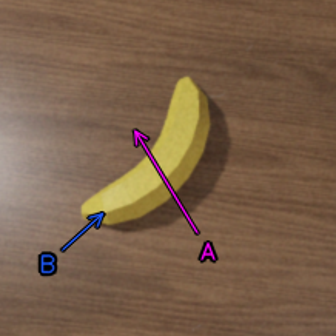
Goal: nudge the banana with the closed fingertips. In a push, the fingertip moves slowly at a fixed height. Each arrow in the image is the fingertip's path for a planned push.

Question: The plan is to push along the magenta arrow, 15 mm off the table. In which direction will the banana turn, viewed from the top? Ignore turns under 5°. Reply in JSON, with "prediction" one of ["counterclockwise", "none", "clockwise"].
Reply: {"prediction": "clockwise"}
